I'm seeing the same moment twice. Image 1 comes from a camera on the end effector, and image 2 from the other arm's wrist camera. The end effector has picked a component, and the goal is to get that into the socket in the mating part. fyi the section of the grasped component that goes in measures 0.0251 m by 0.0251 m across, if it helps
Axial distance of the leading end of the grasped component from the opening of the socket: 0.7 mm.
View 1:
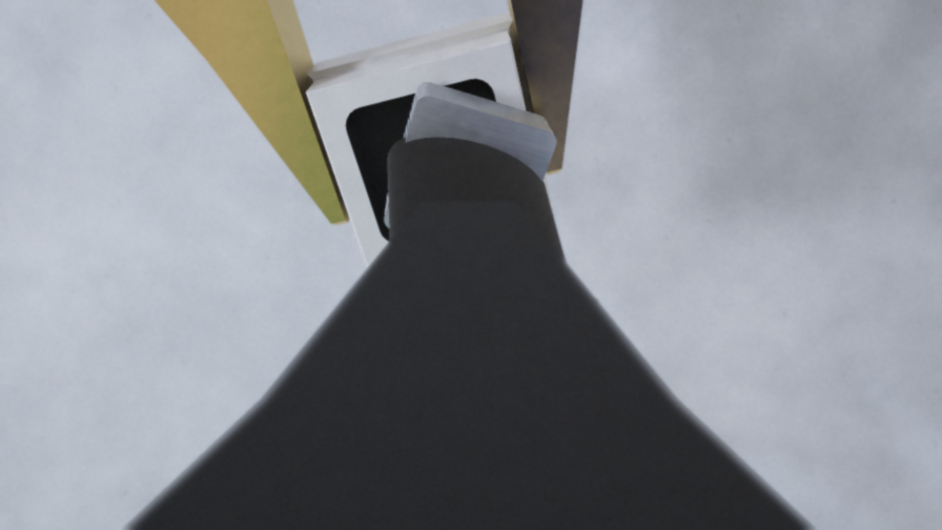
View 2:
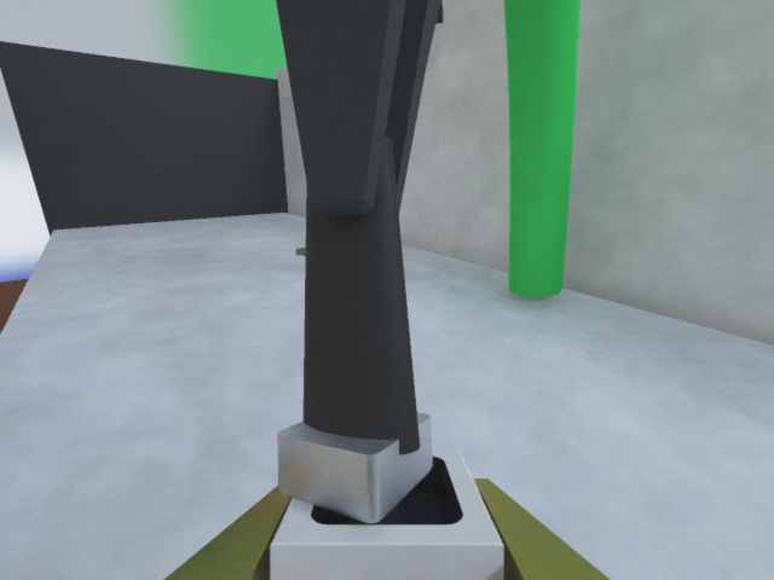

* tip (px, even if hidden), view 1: [465, 160]
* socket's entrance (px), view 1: [434, 165]
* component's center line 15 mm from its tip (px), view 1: [469, 187]
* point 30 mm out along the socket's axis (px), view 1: [429, 227]
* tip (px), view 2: [359, 480]
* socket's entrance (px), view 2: [387, 484]
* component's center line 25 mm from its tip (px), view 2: [355, 365]
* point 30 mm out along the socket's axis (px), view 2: [387, 345]
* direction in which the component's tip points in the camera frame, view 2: [0.04, 1.00, -0.03]
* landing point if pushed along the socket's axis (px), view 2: [359, 483]
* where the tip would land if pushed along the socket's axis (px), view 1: [465, 159]
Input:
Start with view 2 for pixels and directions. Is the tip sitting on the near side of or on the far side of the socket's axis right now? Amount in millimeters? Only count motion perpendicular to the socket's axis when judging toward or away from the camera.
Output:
0 mm
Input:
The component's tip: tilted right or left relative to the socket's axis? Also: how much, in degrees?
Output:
right, 2°
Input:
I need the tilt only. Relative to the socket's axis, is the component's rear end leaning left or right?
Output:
left
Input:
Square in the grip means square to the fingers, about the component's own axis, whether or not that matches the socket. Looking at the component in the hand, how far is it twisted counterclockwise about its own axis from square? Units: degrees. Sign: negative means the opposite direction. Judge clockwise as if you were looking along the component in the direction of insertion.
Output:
-17
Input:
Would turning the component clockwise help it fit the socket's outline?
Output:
No.
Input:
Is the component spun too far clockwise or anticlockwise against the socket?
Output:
clockwise
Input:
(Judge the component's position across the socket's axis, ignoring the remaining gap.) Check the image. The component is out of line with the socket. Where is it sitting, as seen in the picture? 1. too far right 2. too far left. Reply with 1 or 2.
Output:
2
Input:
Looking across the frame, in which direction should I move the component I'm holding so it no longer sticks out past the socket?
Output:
To the right.
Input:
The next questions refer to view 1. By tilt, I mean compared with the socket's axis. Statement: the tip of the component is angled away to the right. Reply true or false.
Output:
false
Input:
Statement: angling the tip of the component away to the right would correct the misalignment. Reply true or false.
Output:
true
